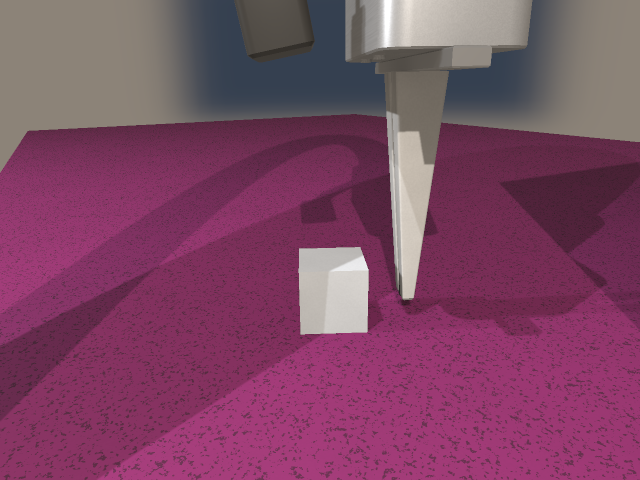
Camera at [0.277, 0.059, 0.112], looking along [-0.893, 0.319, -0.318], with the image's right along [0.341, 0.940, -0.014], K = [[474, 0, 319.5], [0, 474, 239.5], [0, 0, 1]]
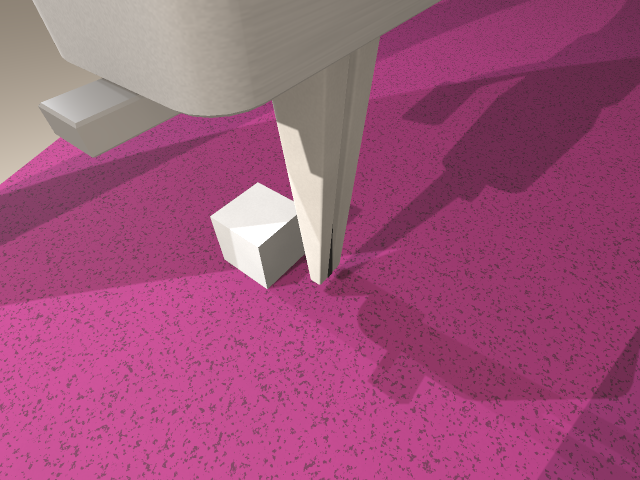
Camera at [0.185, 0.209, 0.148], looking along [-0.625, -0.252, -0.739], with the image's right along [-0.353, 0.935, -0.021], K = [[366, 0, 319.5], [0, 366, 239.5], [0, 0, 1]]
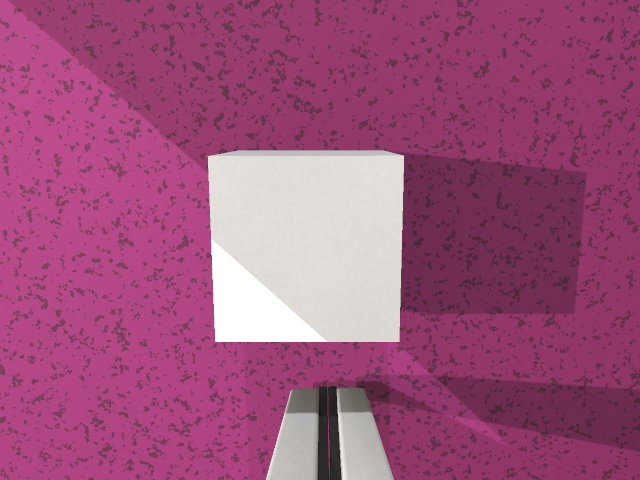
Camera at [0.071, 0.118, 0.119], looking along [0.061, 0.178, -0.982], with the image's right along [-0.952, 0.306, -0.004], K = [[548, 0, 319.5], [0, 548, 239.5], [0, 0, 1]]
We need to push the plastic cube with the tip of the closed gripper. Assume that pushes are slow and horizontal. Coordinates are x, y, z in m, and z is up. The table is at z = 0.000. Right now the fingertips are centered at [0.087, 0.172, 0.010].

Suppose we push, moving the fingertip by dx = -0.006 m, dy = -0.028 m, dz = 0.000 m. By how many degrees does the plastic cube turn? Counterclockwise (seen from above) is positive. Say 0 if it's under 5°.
0

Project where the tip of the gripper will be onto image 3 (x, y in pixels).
[315, 271]

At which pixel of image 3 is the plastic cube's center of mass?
[308, 234]

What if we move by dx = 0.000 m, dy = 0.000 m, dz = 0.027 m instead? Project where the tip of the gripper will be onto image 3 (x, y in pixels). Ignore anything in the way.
[329, 472]

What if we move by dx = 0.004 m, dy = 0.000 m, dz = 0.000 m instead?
[311, 402]
